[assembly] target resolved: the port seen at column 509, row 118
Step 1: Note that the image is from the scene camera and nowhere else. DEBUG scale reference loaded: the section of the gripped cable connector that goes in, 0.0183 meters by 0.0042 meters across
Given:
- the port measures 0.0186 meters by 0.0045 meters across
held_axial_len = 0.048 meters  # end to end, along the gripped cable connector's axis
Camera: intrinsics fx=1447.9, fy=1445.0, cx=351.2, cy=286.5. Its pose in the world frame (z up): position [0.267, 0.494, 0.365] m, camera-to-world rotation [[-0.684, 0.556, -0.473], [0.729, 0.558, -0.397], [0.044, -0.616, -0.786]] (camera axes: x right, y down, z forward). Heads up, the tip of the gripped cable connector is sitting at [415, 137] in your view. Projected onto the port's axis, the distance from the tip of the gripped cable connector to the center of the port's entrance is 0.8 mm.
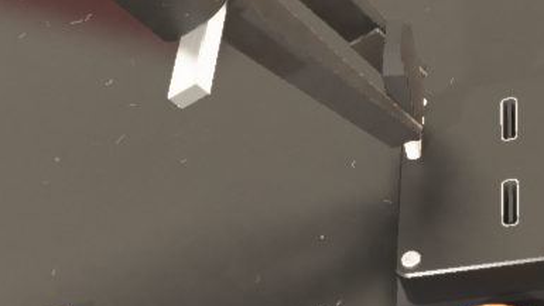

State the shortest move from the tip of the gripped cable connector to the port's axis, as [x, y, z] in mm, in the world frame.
[-21.5, 21.0, 9.6]
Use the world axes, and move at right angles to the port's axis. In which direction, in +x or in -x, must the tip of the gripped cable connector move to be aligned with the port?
-x
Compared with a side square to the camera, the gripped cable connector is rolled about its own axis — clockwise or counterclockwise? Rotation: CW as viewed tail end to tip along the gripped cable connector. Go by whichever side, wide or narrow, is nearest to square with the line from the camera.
clockwise
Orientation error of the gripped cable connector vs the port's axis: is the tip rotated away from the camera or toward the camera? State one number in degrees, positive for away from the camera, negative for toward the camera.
4.4
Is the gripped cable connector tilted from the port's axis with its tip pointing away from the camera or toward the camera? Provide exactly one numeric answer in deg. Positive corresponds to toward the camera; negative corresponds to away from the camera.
-4.4
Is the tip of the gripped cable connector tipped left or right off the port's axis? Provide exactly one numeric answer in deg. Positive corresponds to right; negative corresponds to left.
-4.5
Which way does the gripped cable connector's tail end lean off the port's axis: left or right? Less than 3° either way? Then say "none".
right
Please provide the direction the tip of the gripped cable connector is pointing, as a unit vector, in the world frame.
[-0.18, 0.13, -0.97]
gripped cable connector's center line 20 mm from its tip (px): [406, 97]
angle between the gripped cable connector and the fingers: 30.3°
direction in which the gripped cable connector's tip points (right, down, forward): [0.18, 0.57, 0.80]
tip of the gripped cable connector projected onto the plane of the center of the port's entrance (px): [416, 139]
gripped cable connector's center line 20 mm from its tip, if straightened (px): [401, 95]
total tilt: 6.2°
